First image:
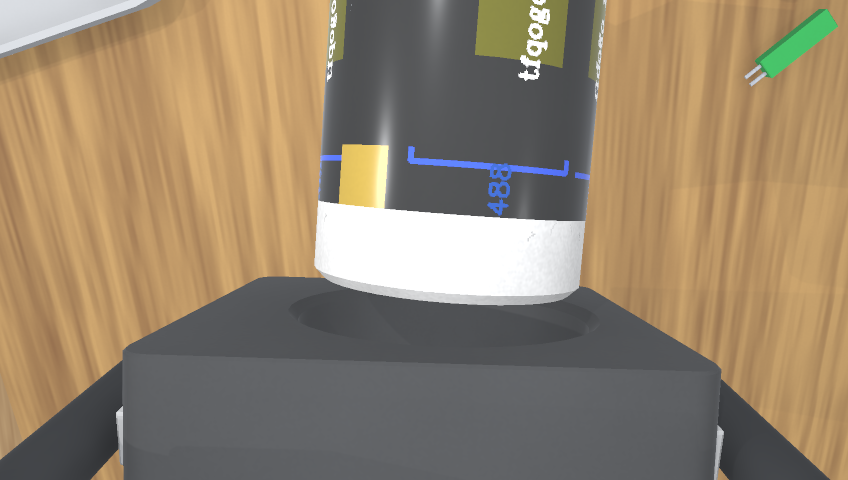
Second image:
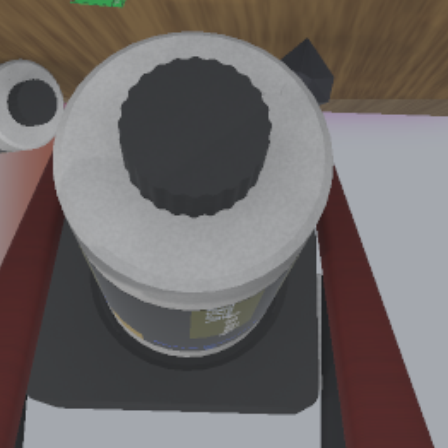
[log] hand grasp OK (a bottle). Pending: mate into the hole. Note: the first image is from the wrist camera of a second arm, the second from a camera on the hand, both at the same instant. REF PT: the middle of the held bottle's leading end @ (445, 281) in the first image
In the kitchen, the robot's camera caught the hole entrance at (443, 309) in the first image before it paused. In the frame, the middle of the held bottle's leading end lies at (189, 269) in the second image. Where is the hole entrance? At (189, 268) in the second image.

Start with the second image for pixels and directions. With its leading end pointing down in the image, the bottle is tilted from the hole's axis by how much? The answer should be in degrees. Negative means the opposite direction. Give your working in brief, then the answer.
Leading end at (189, 269)
50 mm back along its center line: (190, 225)
If it were straight, that would be at (182, 225)
The difference has a component of 0.8 px down in the image
At about 3.69 px/mm, that's 0.8 / 3.69 = 0.2 mm
Its rear end leans asin(0.2 / 50) = 0° that way
Answer: 0
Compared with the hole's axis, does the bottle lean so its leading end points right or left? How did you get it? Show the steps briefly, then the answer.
Leading end at (189, 269)
50 mm back along its center line: (190, 225)
If it were straight, that would be at (182, 225)
The difference has a component of 8.3 px right
At about 3.84 px/mm, that's 8.3 / 3.84 = 2.2 mm
Its rear end leans asin(2.2 / 50) = 3° that way, so its leading end points left
Answer: Left
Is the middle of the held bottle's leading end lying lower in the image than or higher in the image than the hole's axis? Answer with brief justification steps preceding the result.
Leading end at (189, 269), hole at (189, 268)
Gap along the axis ≈ 6.5 mm
Pushed straight in, it lands at (189, 274)
Its miss has a component of 5.8 px down in the image
Scale that way ≈ 2.97 px/mm
Offset = 5.8 / 2.97 = 2.0 mm
Answer: Lower
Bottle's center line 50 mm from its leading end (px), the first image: (463, 42)
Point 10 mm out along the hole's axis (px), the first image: (444, 263)
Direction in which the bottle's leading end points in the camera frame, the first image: [-0.07, 0.99, 0.08]
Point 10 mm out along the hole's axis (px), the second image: (188, 261)
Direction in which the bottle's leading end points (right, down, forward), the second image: [-0.04, 0.35, 0.94]
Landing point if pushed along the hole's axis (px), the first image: (444, 310)
